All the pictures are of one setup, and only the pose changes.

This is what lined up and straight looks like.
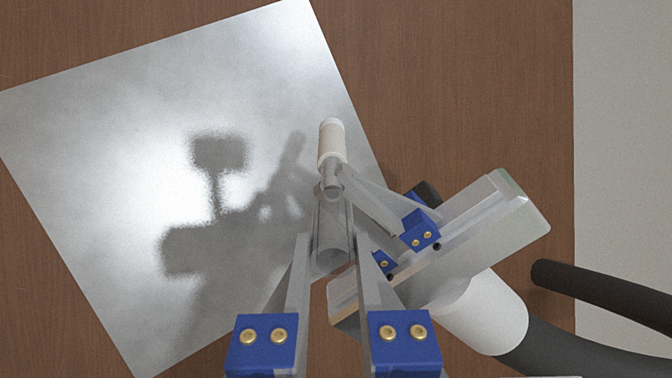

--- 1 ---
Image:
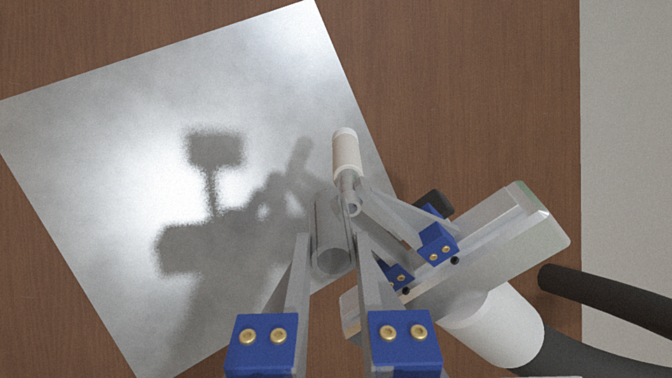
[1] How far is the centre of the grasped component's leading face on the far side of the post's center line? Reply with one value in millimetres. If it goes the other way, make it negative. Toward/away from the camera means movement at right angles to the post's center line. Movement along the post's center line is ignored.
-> -5

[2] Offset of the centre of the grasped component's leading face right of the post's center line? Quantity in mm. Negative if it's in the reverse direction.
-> -11

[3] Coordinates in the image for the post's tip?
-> (350,208)

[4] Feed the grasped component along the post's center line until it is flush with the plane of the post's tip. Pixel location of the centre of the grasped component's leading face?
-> (328,201)

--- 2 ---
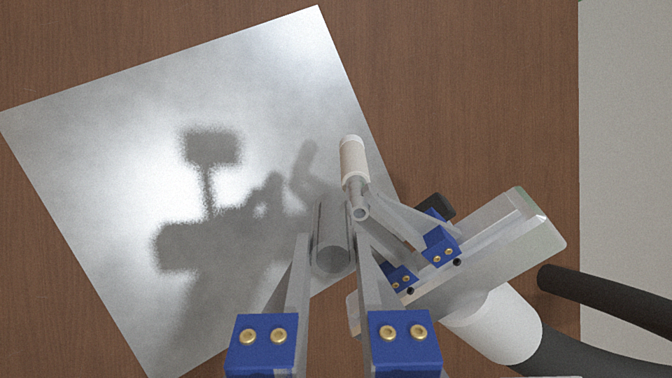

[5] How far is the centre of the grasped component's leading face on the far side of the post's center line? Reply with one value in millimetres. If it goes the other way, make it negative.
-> -12

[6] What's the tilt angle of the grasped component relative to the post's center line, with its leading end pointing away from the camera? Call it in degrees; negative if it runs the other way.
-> +4

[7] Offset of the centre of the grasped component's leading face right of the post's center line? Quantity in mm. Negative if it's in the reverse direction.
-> -13

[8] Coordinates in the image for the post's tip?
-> (359,213)

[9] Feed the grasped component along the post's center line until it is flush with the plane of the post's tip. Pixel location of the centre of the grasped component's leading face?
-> (332,195)

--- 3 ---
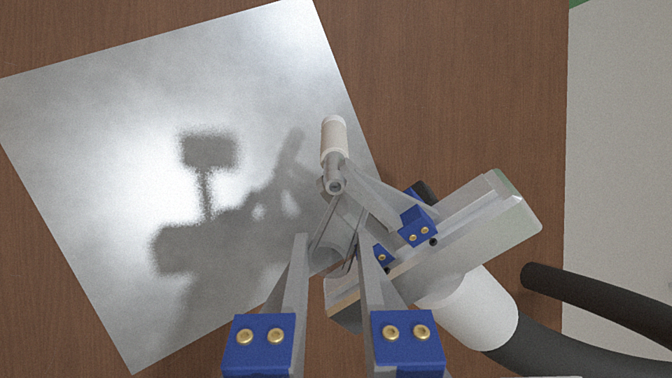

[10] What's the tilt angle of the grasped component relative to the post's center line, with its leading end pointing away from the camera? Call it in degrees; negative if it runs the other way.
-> +1

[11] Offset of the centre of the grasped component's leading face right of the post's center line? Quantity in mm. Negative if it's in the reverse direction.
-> +7

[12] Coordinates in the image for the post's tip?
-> (335,187)

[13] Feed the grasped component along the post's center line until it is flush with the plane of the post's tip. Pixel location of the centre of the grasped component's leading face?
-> (348,186)

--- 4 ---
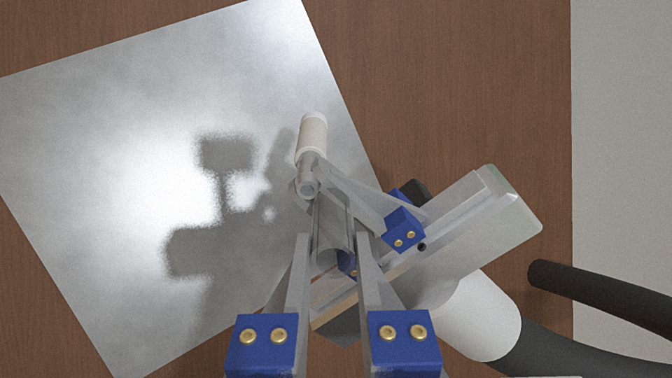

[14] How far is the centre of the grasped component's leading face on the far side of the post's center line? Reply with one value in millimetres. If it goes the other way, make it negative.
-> +7

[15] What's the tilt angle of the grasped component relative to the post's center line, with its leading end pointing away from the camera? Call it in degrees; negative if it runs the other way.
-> 0

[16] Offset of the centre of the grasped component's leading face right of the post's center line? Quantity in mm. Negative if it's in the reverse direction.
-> +12

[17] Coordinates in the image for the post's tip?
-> (307,190)

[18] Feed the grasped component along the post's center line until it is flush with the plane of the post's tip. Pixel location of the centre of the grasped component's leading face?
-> (332,204)

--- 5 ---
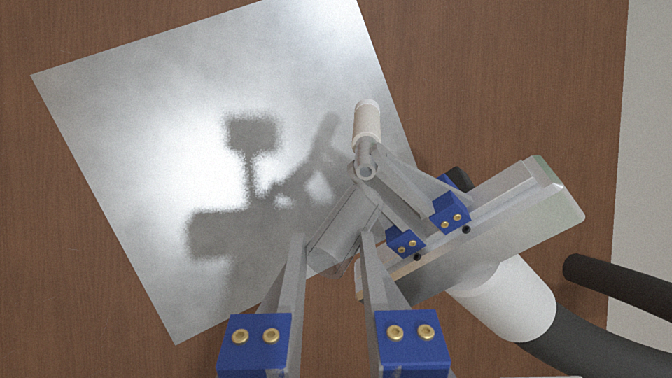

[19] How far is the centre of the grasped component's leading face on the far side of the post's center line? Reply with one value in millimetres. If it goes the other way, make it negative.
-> 0

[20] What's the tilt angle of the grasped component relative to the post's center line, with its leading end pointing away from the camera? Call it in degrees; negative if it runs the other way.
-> -11

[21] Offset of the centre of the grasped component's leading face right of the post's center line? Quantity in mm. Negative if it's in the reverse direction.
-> 0

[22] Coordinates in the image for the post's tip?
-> (365,171)

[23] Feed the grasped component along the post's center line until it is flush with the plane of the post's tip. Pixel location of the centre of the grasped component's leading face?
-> (365,171)

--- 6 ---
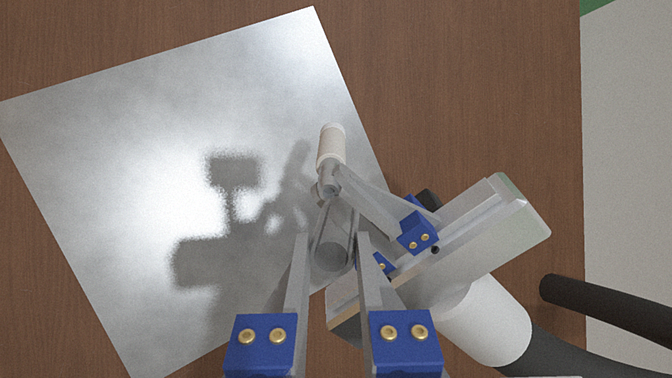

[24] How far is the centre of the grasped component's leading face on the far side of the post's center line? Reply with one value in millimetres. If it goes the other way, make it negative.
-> +5

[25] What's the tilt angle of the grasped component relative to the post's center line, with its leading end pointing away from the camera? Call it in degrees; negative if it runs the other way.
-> +7

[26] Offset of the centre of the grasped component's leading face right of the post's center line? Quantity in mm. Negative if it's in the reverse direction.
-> +6

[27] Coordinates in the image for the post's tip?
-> (328,193)

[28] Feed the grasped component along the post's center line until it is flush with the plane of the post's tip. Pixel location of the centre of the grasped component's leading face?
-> (340,201)

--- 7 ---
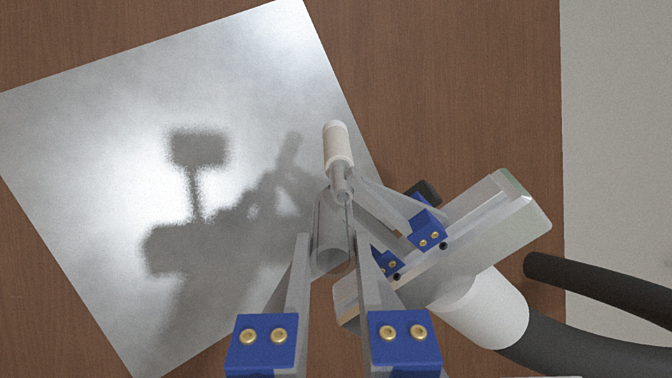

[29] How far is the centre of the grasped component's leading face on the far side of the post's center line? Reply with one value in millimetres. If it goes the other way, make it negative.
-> -4

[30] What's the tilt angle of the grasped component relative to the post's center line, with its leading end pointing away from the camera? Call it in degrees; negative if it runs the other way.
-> +1

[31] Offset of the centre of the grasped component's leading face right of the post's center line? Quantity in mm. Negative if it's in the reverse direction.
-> -5

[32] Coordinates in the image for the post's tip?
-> (343,197)

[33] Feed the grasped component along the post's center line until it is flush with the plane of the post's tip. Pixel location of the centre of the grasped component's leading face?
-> (331,192)
